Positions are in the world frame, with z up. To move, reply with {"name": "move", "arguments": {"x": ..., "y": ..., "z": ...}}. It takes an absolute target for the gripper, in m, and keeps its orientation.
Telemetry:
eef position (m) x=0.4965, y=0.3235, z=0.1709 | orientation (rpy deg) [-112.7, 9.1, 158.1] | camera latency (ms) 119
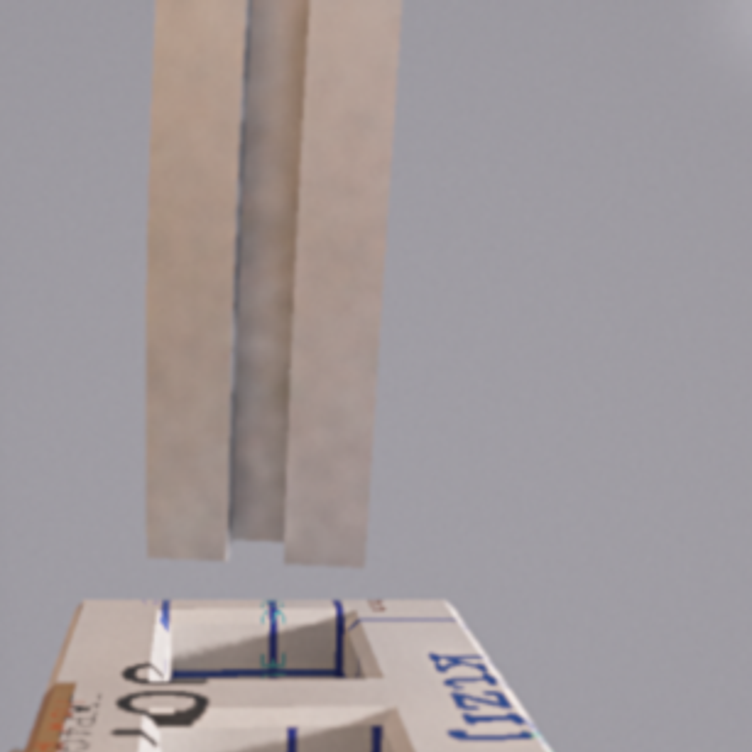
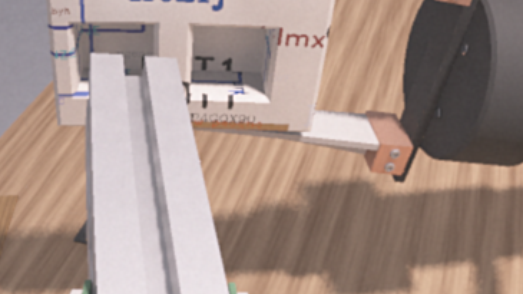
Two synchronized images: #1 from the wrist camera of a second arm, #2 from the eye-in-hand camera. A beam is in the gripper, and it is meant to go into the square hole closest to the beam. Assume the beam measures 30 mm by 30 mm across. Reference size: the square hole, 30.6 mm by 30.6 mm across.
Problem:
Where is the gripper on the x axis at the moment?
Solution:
0.4965 m
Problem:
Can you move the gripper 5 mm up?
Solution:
{"name": "move", "arguments": {"x": 0.4965, "y": 0.3235, "z": 0.1759}}
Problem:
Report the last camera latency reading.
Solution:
119 ms
